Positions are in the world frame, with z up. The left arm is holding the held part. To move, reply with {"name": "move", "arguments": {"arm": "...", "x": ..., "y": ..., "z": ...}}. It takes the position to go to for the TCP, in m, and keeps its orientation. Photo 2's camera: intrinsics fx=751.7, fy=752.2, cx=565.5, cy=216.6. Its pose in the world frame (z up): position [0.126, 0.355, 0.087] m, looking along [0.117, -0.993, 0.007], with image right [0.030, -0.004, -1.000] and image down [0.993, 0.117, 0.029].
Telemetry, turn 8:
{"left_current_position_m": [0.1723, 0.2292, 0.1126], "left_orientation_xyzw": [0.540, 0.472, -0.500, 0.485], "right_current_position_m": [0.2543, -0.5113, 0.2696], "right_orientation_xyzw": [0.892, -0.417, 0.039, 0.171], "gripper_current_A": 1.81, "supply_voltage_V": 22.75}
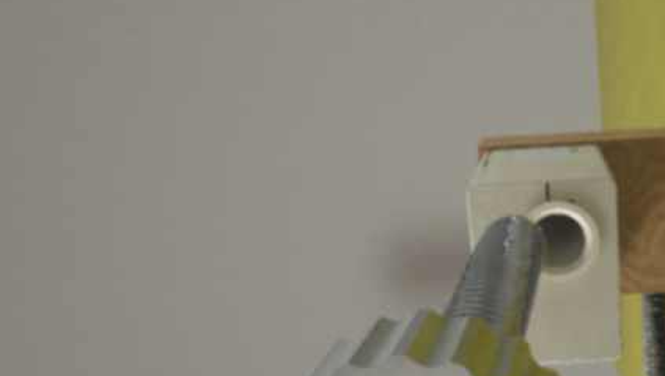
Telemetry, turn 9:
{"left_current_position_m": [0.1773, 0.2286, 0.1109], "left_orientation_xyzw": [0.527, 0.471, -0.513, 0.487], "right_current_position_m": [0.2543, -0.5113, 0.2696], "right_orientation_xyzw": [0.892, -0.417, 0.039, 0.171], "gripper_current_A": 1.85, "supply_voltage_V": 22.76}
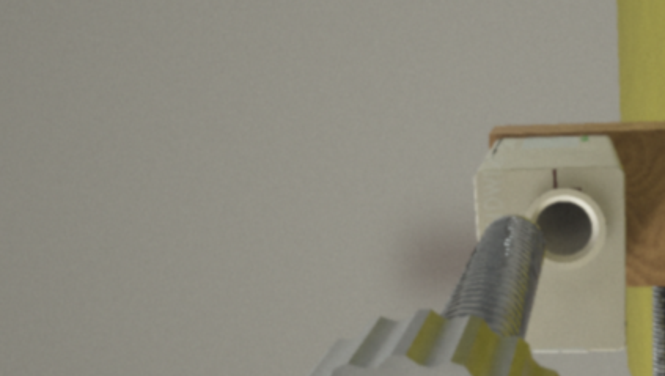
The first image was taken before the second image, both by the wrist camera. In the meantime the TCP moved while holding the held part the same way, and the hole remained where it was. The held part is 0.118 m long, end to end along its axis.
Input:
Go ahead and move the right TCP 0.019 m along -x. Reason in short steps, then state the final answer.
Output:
Now at [0.2543, -0.5113, 0.2696]
Move by [-0.0190, 0.0000, 0.0000]
x: 0.2543 - 0.0190 = 0.2353
y: -0.5113 + 0.0000 = -0.5113
z: 0.2696 + 0.0000 = 0.2696
So: {"name": "move", "arguments": {"arm": "right", "x": 0.2353, "y": -0.5113, "z": 0.2696}}

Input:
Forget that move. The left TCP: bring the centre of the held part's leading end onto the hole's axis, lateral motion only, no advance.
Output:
{"name": "move", "arguments": {"arm": "left", "x": 0.1844, "y": 0.2277, "z": 0.0964}}
